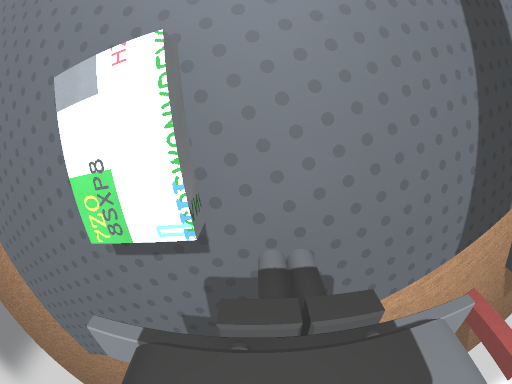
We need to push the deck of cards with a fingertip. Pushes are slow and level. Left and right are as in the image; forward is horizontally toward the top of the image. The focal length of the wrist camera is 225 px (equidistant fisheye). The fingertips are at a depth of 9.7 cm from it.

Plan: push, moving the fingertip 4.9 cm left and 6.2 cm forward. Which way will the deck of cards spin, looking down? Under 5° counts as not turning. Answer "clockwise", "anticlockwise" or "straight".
anticlockwise

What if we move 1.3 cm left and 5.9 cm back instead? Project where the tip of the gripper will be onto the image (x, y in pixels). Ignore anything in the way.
(256, 336)

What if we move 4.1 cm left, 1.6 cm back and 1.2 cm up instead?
(194, 301)
